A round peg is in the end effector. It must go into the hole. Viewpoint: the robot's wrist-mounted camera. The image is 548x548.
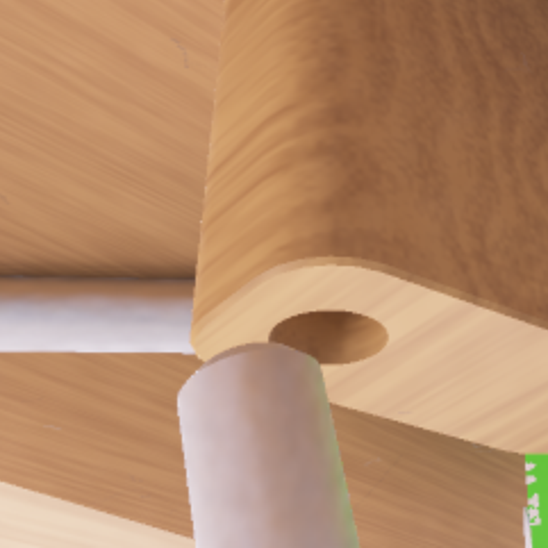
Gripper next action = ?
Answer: Tilt the round peg's back end 12.3 degrees left and 3.8 degrees away from the camera, pivoting on its leading end. Shift the round peg 7 mm right and 19 mm away from the camera. Then push it straight in.
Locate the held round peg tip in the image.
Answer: [247, 369]
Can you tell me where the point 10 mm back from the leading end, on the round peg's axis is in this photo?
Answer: [269, 495]
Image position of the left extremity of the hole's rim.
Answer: [268, 338]
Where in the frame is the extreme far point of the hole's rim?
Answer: [326, 365]
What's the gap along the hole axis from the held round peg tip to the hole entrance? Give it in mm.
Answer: 12 mm
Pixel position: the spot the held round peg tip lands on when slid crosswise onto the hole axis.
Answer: [325, 465]
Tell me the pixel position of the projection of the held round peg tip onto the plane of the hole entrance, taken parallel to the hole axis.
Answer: [257, 232]
